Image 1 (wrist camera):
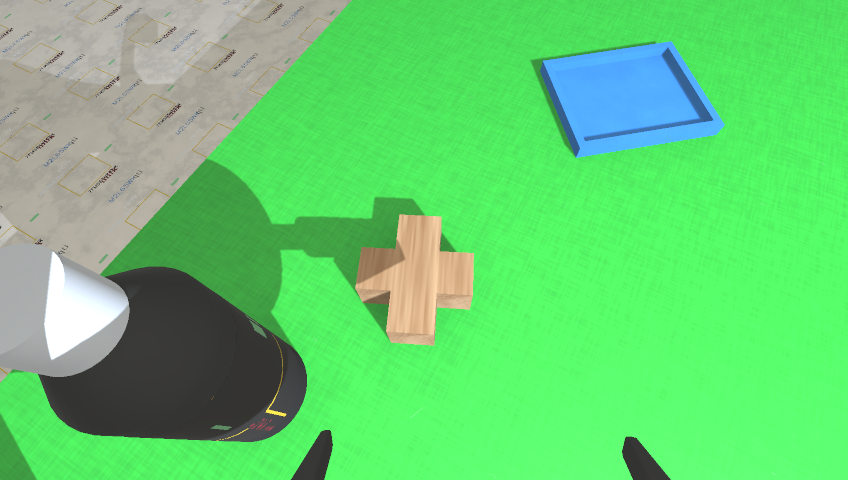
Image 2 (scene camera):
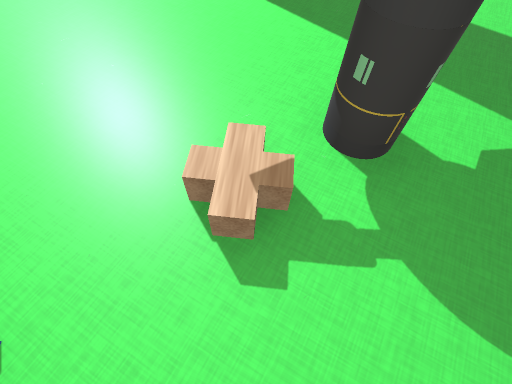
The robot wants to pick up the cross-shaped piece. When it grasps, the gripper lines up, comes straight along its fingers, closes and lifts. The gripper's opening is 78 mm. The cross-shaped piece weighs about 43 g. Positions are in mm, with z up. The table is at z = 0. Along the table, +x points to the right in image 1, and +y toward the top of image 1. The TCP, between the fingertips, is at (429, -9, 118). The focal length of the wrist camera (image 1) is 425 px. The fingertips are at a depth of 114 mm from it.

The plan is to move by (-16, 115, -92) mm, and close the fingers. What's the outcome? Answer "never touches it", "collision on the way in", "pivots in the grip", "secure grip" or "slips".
secure grip

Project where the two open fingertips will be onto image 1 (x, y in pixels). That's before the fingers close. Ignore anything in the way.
(359, 226) and (493, 227)

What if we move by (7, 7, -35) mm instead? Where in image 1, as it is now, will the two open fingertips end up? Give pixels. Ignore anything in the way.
(376, 418) and (600, 422)

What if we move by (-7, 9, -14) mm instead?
(323, 406) and (577, 411)

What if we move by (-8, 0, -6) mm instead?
(309, 438) and (585, 444)
